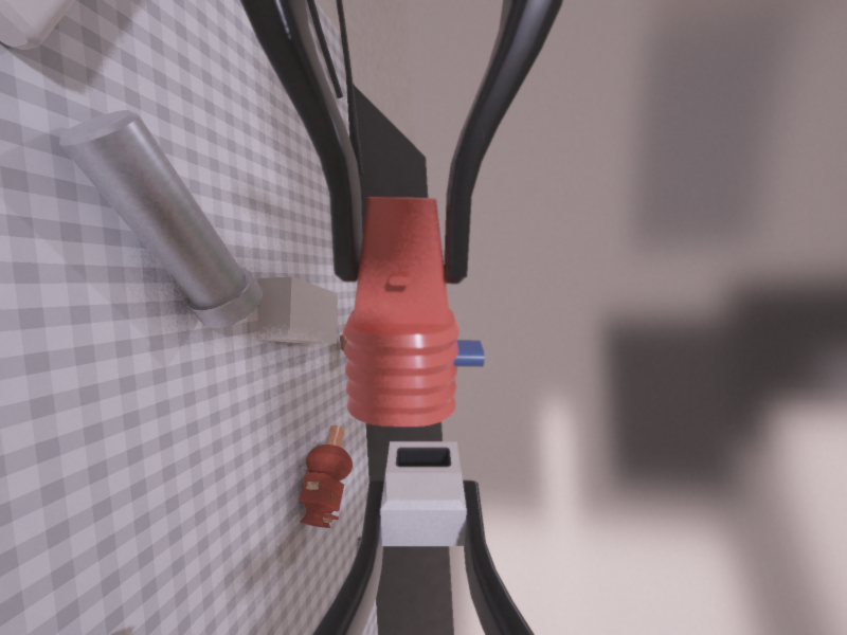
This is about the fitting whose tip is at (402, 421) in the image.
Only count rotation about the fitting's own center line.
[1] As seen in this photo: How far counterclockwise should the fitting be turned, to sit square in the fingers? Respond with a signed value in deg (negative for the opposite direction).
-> 0
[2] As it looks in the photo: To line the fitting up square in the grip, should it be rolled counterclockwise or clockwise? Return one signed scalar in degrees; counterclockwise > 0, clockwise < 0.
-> 0
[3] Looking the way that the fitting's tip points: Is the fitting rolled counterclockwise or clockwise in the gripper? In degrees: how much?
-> 0°
